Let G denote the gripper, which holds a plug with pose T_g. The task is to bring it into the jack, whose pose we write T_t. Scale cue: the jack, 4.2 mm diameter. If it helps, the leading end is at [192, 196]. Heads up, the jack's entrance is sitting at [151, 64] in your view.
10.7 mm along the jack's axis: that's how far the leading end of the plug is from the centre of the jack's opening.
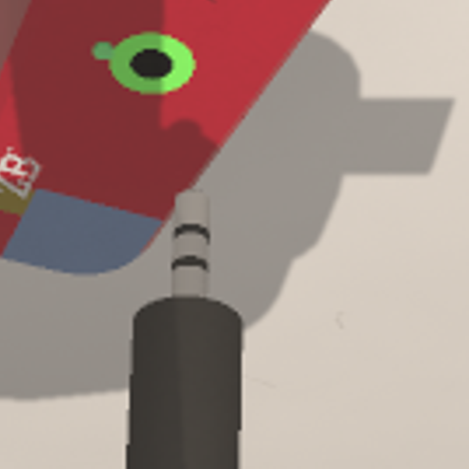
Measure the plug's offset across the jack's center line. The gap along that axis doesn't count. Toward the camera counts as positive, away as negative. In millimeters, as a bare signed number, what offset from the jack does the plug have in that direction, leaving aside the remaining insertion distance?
-5.7
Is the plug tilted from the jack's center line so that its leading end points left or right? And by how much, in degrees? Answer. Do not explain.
Right, 1 degree
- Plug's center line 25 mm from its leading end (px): [184, 431]
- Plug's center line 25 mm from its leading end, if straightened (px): [189, 431]
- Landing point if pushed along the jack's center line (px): [193, 104]
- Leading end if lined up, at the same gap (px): [149, 159]
